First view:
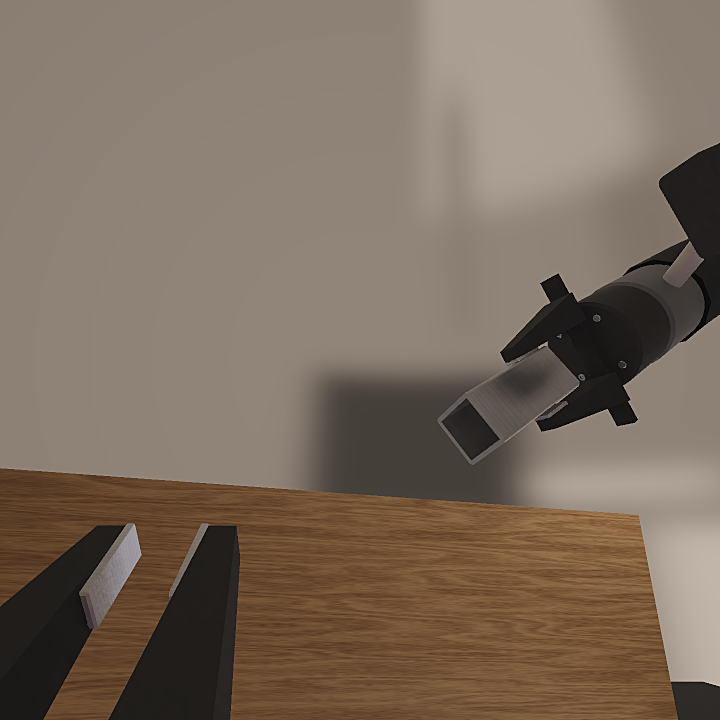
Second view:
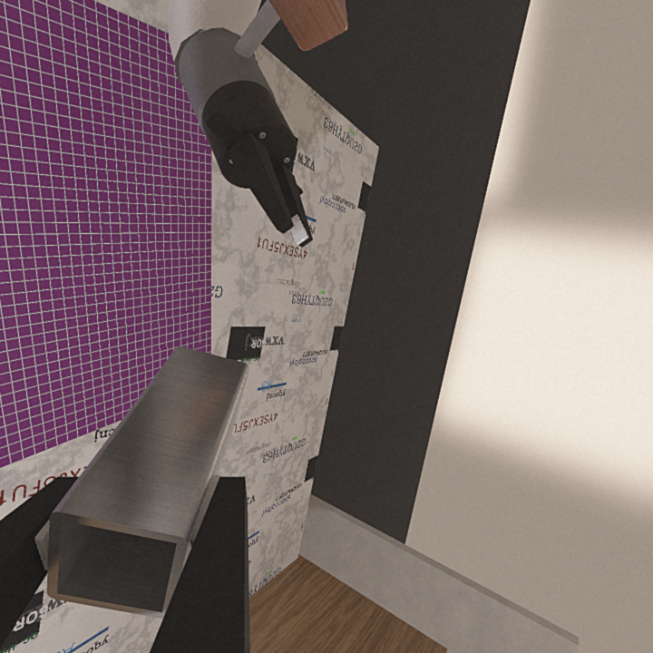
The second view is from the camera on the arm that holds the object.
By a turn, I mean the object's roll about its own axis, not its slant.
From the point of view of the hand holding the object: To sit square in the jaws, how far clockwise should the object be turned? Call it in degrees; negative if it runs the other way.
-16.4

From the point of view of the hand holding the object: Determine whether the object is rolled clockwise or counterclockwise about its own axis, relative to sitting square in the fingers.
clockwise

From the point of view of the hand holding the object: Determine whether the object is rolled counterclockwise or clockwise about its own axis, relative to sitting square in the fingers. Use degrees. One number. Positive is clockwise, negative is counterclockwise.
16.4

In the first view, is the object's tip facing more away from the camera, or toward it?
toward

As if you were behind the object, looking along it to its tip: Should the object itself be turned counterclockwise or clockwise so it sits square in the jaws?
counterclockwise
